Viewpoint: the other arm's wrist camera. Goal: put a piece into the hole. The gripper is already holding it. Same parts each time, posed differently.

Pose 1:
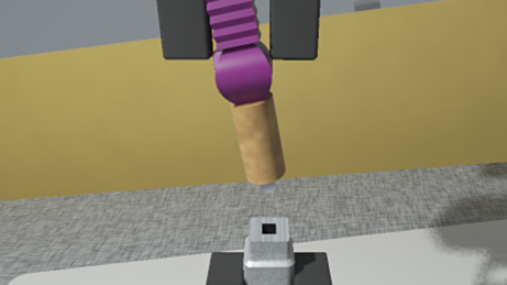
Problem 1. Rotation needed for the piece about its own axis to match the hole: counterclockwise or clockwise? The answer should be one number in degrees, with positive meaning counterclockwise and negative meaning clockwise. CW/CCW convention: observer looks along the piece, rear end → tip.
1
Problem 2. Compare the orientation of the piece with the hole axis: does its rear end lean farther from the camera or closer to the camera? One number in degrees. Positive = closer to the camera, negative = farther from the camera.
-2
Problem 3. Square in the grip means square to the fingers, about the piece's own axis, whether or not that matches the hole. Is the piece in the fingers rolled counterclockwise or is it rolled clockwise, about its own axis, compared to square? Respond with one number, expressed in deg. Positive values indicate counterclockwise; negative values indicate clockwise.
0
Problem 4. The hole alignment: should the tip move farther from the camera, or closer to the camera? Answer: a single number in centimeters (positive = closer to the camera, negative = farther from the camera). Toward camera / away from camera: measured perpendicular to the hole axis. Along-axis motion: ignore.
0.16
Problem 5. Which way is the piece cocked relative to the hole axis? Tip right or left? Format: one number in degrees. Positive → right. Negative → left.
11

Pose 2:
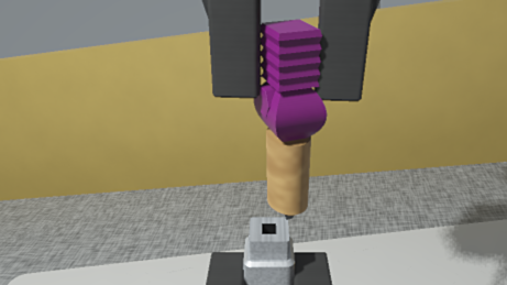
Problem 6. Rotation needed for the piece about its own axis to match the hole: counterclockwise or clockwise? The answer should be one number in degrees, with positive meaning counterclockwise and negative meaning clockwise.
-20
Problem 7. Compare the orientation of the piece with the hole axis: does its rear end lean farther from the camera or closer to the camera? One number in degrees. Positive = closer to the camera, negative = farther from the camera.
4
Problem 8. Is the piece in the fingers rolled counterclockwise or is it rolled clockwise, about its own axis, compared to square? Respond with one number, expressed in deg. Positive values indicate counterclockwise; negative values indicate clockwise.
24
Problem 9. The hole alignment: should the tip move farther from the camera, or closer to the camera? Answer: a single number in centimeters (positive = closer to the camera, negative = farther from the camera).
0.15
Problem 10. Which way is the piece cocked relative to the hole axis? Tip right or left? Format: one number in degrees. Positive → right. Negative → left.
1

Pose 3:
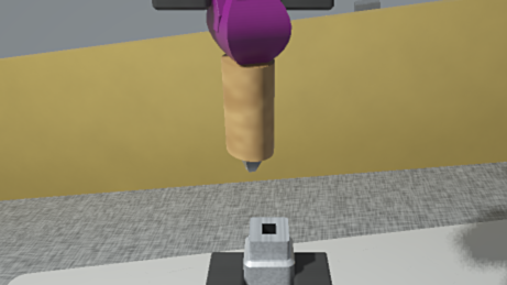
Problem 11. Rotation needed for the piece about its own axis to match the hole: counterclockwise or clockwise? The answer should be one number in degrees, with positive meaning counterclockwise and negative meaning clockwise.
-20
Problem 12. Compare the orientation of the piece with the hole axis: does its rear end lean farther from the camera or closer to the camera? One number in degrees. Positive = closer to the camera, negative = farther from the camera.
2
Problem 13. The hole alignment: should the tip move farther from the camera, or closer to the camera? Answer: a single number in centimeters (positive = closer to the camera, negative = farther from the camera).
-0.75
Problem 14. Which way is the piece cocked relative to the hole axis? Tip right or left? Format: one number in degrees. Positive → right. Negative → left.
0

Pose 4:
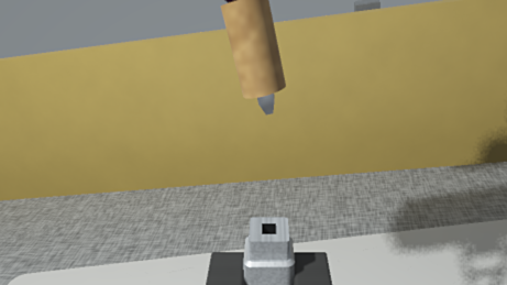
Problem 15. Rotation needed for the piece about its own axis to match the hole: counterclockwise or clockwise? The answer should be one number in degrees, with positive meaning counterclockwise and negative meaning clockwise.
0
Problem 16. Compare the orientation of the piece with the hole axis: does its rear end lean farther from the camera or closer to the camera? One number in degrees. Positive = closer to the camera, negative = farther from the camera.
-6
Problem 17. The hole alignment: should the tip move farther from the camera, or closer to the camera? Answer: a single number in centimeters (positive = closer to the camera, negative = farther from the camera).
0.26
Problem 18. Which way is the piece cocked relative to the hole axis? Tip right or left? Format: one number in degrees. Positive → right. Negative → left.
13

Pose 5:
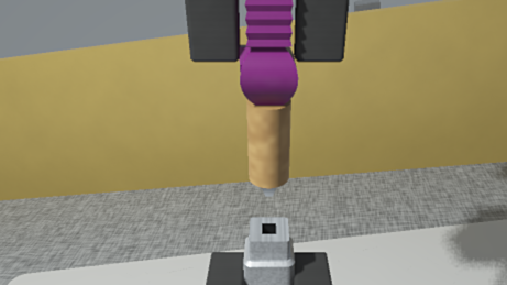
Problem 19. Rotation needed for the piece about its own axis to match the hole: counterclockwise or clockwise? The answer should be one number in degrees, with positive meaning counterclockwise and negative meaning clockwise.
0
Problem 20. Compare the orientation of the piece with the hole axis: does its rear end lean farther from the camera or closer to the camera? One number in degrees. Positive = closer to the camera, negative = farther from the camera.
0
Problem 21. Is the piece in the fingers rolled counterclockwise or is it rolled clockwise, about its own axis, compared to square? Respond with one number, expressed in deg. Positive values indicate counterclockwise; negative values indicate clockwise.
0
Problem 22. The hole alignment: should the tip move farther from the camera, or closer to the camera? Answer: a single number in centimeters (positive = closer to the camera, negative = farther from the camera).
0.00
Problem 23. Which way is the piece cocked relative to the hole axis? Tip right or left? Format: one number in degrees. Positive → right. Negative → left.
0

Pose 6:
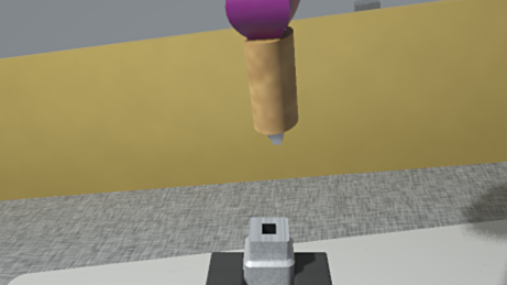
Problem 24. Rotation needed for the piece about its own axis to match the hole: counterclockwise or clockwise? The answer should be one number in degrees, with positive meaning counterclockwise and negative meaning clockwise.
11
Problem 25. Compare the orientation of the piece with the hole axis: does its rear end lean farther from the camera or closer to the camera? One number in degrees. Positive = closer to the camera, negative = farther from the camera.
5
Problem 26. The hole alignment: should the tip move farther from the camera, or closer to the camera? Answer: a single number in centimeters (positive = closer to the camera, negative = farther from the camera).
-0.04
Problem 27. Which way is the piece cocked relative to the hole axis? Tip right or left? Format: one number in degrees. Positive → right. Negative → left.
6

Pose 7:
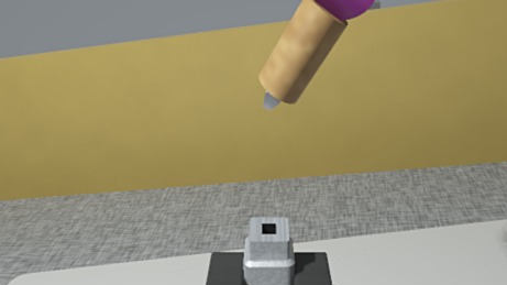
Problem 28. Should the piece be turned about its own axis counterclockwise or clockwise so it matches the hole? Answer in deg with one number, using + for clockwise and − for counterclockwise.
-7
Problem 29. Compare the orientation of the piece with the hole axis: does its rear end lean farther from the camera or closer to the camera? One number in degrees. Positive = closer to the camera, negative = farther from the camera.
6
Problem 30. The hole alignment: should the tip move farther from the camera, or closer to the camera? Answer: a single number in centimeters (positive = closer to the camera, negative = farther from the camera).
0.12
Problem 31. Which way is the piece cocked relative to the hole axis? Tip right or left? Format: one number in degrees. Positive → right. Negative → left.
-32

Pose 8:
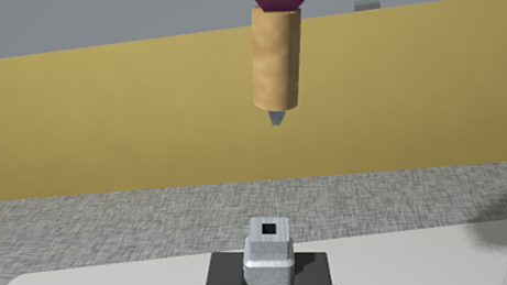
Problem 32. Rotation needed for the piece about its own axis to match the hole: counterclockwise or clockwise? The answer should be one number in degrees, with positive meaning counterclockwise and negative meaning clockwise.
-7
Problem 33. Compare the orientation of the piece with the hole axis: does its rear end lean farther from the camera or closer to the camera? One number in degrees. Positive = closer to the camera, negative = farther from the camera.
1
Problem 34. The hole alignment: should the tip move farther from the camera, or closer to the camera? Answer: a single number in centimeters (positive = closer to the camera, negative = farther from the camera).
0.14
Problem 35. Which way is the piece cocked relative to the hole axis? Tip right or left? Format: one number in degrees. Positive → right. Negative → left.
0
